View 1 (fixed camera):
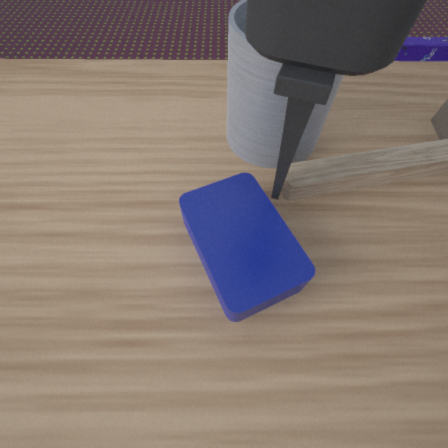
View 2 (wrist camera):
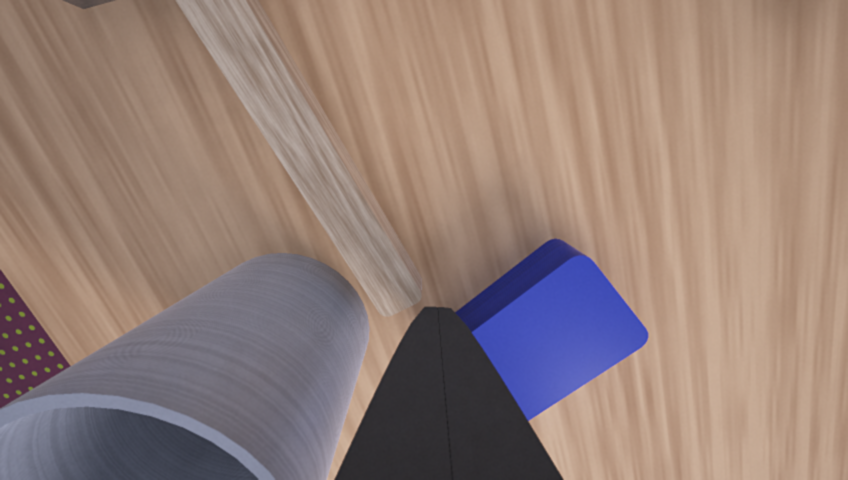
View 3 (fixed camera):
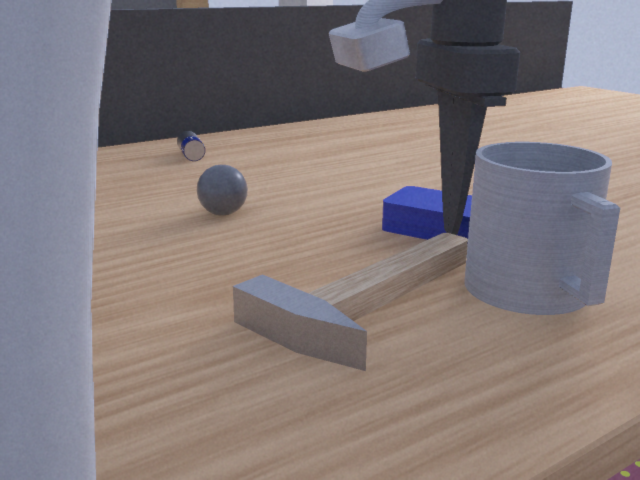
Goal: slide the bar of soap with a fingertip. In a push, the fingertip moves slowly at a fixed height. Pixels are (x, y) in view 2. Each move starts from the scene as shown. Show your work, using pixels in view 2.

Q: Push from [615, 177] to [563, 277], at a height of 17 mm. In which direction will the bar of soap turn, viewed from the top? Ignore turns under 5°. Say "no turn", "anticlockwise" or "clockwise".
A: Center of mass: [528, 337]
The line of the push goes through the center of mass.
That leaves almost no lever to turn it.
Answer: no turn

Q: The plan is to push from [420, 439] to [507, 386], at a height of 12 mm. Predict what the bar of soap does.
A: Center of mass: [528, 337]
Looking along the push, its line passes 19 mm right of the center of mass.
Pushing on the right turns it counterclockwise.
Answer: It slides, and turns counterclockwise by about 15° (seen from above).

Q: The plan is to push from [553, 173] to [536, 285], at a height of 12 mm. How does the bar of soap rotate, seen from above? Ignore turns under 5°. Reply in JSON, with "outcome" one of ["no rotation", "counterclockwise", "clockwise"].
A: Center of mass: [528, 337]
Looking along the push, its line passes 1 mm left of the center of mass.
The fingertip meets that side 44° from head-on, so it slides along it, and the force ends up left of the center of mass.
That turns it clockwise.
Answer: {"outcome": "clockwise"}

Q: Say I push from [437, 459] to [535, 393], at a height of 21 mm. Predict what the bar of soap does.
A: Center of mass: [528, 337]
Looking along the push, its line passes 23 mm right of the center of mass.
Pushing on the right turns it counterclockwise.
Answer: It slides, and turns counterclockwise by about 20° (seen from above).

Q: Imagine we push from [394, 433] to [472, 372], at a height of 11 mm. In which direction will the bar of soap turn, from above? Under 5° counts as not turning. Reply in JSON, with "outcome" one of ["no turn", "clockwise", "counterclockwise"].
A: Center of mass: [528, 337]
Looking along the push, its line passes 3 mm left of the center of mass.
That leaves almost no lever to turn it.
Answer: {"outcome": "no turn"}

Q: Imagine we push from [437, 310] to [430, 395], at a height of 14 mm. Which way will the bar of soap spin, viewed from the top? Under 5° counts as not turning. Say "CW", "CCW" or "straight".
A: Center of mass: [528, 337]
Looking along the push, its line passes 46 mm right of the center of mass.
Pushing on the right turns it counterclockwise.
Answer: CCW
